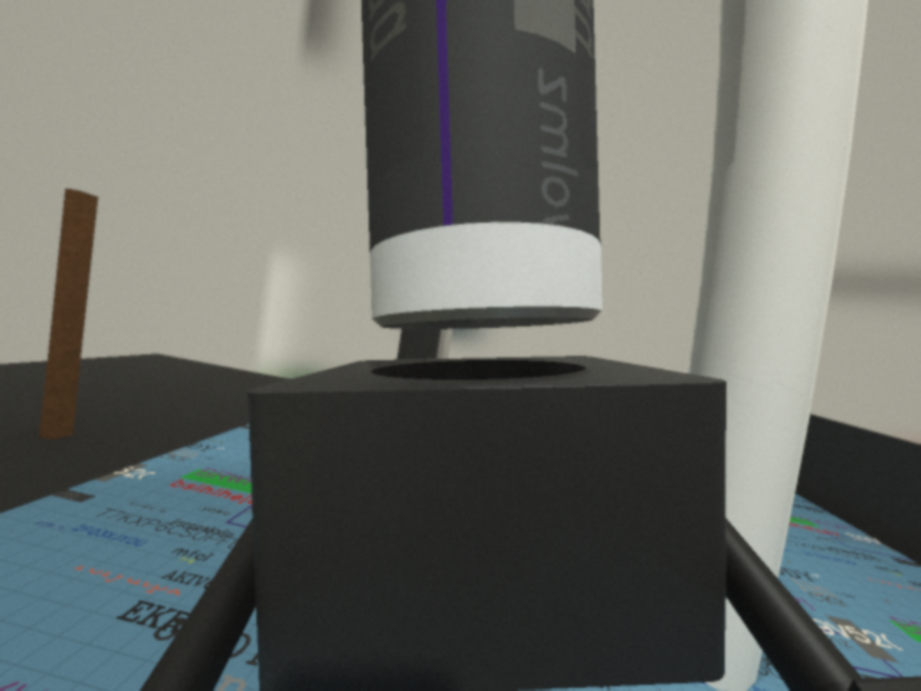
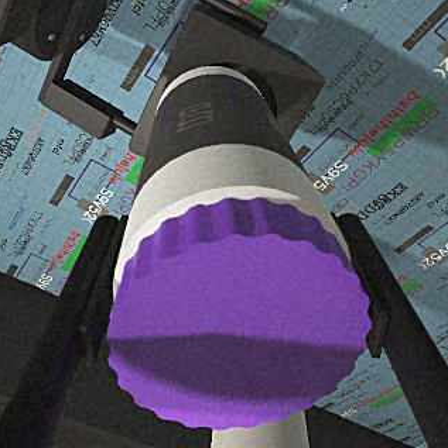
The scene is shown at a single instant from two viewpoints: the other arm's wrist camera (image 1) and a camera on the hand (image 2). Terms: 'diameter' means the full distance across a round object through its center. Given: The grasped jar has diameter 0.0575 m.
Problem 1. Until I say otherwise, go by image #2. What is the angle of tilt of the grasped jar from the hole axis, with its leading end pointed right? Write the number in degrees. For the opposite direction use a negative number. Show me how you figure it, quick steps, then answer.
Leading end at (212, 118)
50 mm back along its center line: (218, 162)
If it were straight, that would be at (214, 163)
The difference has a component of 3.3 px right
At about 2.49 px/mm, that's 3.3 / 2.49 = 1.3 mm
Its tail end leans asin(1.3 / 50) = 1° that way, so its leading end points left
So: -1

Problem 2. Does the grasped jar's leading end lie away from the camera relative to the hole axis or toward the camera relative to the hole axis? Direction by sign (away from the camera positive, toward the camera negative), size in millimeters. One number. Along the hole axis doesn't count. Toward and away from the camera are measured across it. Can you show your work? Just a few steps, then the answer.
Image #2: leading end at (212, 118), hole at (225, 113)
Image #1: leading end at (485, 324), hole at (477, 367)
Let g be the gap along the axis, d the offset away from image #2's camera, and s the offset to the right in image #2
s ≈ -7.5 mm
In image #2 it looks 1.5 mm out along the axis: 0.35 g + 0.93 d + 0.05 s = 1.5
In image #1 it looks 11.0 mm out along the axis: 1.0 g + 0.05 d + 0.07 s = 11.0
Solving: g = 11.6 mm, d = -2.4 mm
So: -2.4

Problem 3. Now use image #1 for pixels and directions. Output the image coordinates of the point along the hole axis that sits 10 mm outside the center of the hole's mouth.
(477, 331)

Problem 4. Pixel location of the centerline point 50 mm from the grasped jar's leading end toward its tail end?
(479, 132)

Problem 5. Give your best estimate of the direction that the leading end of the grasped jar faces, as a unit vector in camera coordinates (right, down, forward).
[0.03, 1.00, 0.01]

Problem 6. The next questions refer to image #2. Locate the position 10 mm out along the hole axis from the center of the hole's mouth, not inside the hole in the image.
(226, 119)

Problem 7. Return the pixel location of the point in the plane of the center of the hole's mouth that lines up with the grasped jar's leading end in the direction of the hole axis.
(211, 110)

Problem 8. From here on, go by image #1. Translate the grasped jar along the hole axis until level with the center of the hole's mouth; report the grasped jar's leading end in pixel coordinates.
(486, 369)
